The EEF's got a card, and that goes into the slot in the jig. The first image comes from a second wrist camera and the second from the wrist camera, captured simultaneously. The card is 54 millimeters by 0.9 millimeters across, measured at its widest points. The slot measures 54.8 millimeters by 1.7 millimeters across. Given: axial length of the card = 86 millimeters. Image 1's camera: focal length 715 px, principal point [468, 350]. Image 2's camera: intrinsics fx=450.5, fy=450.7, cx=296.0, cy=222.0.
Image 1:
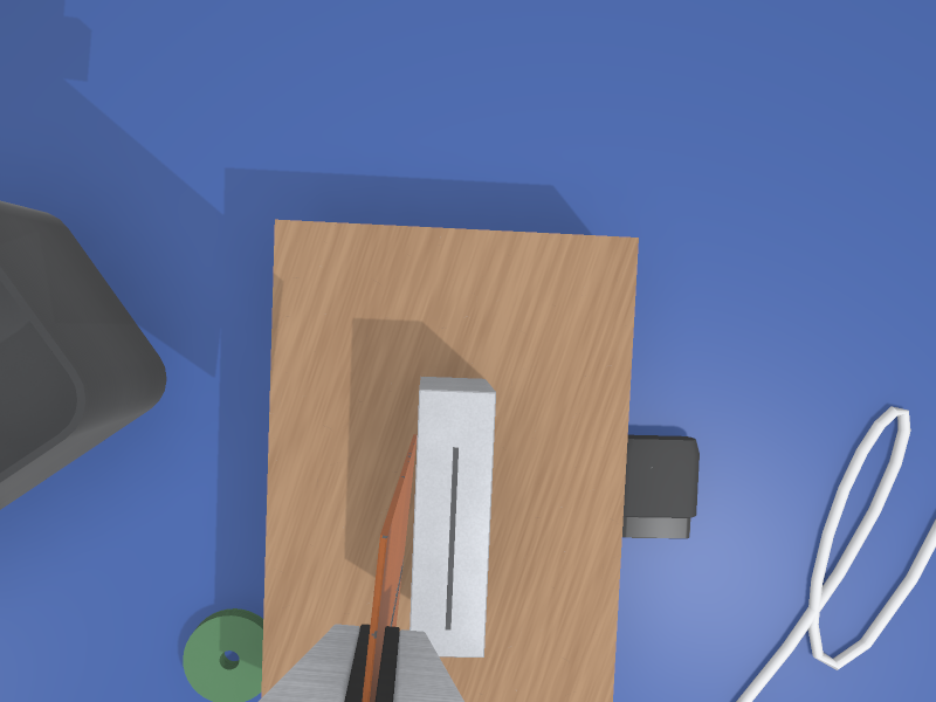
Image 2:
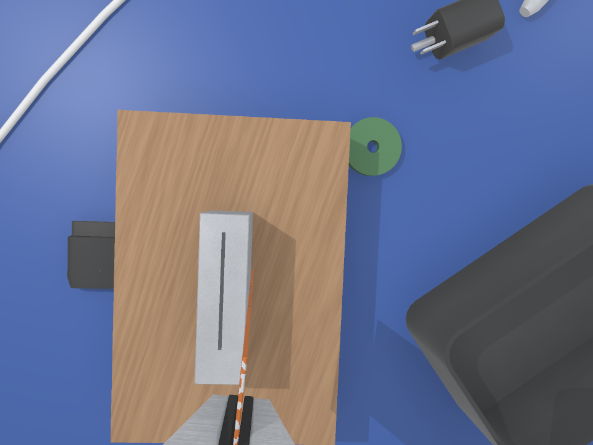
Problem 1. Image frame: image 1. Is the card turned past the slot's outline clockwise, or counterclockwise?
clockwise

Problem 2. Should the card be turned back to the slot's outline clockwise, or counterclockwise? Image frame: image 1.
counterclockwise

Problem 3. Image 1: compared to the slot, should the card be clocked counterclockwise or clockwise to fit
counterclockwise

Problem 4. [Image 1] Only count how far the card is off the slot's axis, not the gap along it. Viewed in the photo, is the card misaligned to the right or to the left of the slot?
Left

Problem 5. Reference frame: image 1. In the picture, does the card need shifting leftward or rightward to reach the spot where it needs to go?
It needs shifting rightward.

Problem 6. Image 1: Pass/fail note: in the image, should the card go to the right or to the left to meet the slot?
To the right

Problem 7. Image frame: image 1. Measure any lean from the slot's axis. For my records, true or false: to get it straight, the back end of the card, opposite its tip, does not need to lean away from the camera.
False

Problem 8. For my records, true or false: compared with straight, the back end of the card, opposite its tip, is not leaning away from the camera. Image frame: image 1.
True

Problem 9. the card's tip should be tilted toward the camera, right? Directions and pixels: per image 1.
yes

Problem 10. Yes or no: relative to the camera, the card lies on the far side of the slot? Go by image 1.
No
